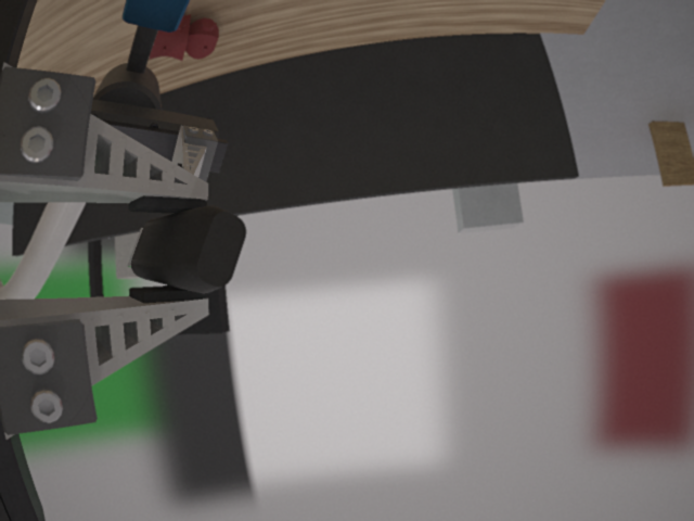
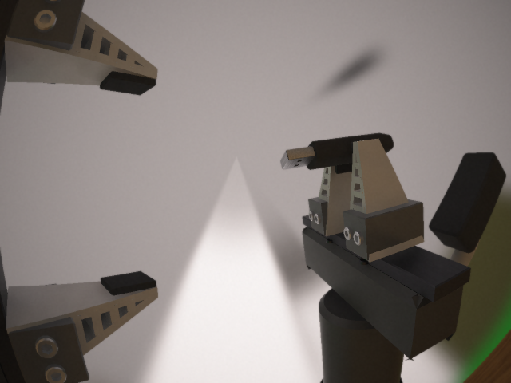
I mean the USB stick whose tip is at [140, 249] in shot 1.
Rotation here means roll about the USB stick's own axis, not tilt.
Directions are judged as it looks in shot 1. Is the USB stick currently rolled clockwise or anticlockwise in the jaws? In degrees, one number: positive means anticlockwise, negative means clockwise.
-22
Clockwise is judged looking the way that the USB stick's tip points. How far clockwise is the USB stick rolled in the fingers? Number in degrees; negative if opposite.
22
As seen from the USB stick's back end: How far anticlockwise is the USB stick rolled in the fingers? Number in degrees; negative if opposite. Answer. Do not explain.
-22
